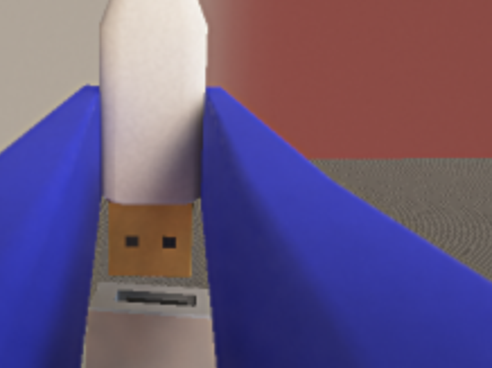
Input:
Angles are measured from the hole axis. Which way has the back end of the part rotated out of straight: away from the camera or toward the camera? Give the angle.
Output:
Toward the camera, 9°
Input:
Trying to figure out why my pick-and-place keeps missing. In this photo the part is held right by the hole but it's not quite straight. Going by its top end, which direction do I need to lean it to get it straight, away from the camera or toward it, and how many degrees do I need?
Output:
Away from the camera, 9°
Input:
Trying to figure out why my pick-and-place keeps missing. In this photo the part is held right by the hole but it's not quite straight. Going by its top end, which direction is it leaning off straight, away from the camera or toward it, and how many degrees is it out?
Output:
Toward the camera, 9°
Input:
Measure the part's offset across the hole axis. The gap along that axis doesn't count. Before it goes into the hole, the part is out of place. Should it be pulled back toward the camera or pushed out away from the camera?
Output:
Pushed out
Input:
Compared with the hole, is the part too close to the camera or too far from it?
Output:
Too close
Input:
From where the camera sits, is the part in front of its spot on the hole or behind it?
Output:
in front
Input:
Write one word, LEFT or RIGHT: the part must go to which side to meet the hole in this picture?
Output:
RIGHT
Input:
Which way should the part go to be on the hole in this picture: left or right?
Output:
right
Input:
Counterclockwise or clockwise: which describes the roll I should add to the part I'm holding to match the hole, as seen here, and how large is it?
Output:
Clockwise, 5°.
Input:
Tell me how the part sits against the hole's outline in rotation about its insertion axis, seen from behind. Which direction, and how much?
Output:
Counterclockwise, 5 degrees
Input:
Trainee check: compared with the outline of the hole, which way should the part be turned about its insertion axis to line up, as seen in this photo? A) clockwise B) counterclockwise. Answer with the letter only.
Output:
A
